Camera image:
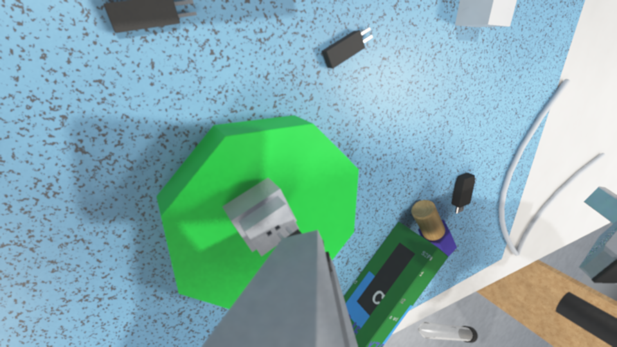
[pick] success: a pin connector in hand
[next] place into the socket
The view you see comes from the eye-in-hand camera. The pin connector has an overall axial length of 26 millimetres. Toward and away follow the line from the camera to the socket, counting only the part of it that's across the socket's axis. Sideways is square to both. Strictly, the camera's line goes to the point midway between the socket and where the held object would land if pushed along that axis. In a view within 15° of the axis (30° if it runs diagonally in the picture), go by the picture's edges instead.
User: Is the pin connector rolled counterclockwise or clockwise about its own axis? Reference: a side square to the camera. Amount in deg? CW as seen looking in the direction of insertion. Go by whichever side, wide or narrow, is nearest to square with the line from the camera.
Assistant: Clockwise, 8 deg
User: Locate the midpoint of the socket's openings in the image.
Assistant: (273, 230)
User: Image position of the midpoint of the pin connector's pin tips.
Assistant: (282, 230)
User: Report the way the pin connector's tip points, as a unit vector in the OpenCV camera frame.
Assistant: [-0.50, -0.36, 0.79]
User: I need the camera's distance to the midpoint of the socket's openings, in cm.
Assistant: 11.4 cm
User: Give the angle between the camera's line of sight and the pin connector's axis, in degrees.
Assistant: 41 deg
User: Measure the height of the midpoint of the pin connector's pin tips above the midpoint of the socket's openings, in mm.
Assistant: 2.7 mm
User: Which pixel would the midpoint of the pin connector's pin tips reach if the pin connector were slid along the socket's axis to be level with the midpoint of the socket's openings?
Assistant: (279, 226)
